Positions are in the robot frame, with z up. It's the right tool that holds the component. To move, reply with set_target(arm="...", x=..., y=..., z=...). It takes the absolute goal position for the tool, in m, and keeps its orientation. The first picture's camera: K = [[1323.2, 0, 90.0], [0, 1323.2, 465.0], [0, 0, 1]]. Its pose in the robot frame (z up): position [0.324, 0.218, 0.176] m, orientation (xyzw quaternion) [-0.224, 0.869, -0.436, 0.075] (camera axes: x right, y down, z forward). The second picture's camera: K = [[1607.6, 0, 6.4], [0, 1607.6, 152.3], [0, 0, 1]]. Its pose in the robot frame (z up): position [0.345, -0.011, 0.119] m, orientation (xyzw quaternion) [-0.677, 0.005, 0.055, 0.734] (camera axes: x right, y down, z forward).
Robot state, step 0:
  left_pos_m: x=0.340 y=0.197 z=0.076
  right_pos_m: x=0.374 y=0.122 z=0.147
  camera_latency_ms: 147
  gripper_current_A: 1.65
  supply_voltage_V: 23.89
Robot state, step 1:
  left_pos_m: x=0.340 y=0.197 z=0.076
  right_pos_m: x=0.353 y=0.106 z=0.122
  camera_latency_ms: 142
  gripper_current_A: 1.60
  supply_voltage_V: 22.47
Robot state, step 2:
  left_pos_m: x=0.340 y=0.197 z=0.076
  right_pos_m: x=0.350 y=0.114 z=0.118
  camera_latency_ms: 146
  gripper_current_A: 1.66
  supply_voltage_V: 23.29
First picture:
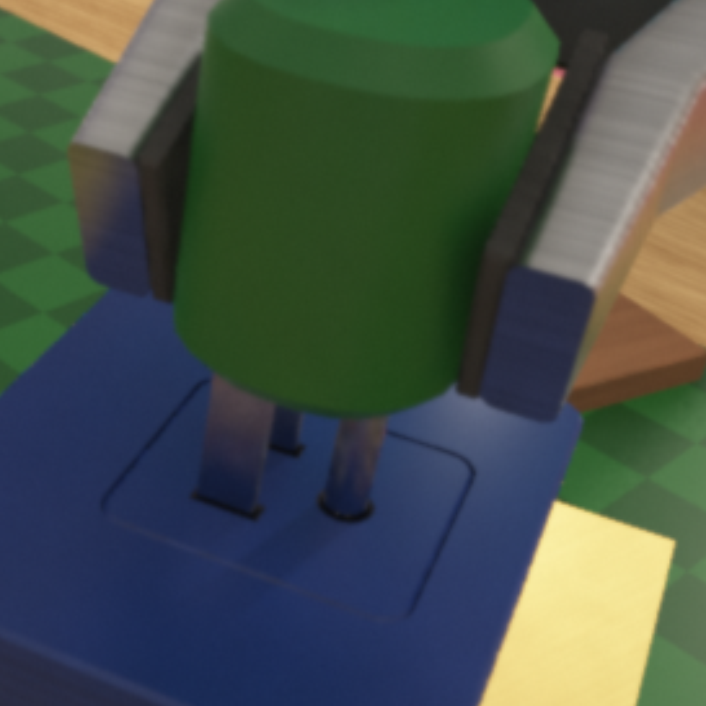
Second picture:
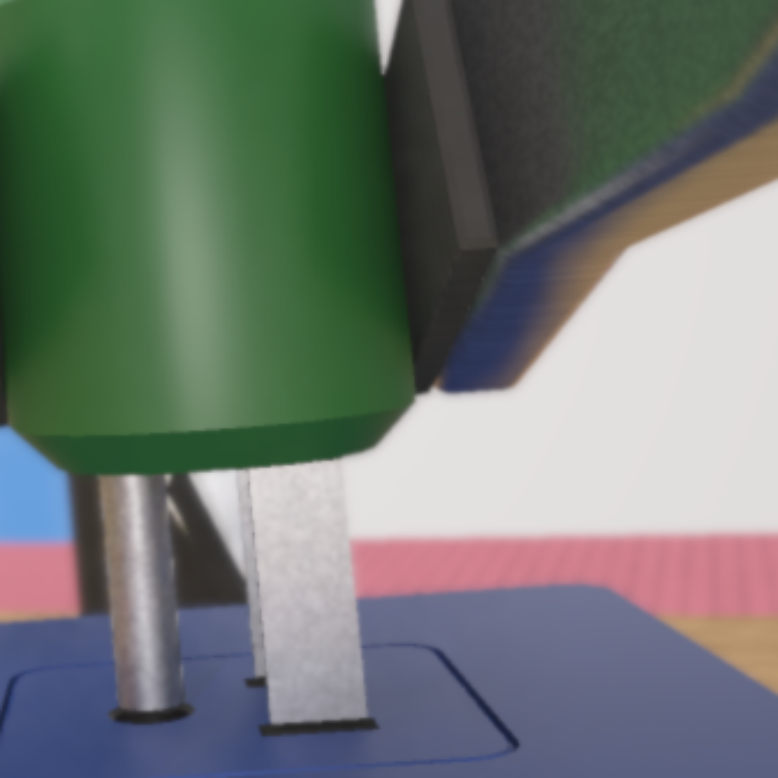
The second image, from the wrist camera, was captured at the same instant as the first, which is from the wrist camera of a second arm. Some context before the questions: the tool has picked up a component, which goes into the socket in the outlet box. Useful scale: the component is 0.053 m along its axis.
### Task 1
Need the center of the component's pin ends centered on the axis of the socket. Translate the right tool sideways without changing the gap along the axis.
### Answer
set_target(arm="right", x=0.350, y=0.114, z=0.118)
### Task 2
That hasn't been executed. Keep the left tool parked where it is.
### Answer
set_target(arm="left", x=0.340, y=0.197, z=0.076)
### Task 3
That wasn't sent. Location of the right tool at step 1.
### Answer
x=0.353 y=0.106 z=0.122
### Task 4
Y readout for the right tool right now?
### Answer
0.114
